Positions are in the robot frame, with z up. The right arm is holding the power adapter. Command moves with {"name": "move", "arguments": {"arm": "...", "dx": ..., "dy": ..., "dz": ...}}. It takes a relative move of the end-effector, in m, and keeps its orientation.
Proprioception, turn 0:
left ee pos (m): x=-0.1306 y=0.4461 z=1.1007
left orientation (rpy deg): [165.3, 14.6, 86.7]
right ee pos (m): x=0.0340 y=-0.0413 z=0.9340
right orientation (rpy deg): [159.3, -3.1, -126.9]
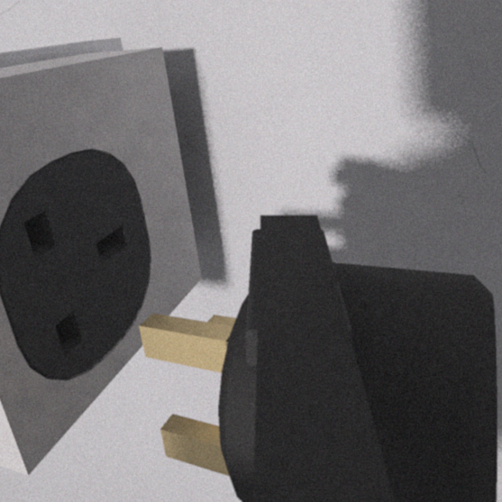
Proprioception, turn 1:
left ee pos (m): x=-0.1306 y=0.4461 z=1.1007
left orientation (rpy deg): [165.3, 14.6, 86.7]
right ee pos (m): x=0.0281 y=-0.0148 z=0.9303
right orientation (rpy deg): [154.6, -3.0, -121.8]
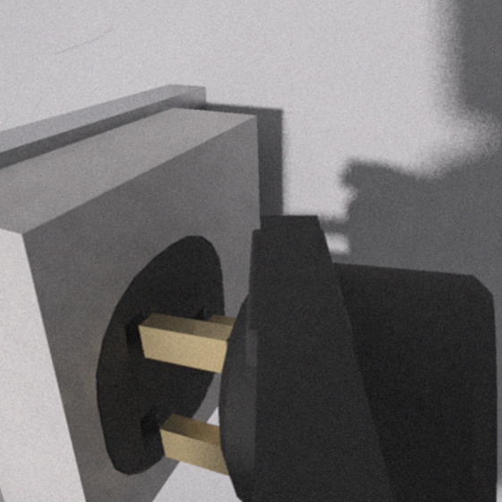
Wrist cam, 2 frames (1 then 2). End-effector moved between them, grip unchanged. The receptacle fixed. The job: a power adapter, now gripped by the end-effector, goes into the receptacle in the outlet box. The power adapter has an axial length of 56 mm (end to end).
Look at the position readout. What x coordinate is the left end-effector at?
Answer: -0.1306

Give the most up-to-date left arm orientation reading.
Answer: [165.3, 14.6, 86.7]
